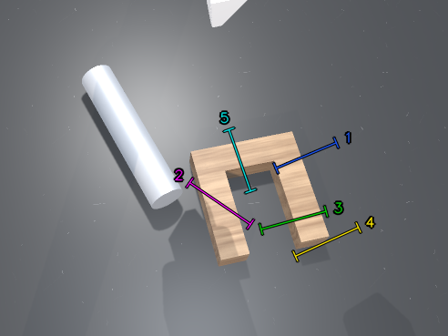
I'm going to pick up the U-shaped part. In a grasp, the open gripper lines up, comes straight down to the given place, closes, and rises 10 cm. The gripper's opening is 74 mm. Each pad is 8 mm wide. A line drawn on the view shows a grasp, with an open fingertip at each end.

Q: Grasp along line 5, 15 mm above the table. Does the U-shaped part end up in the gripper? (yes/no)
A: yes
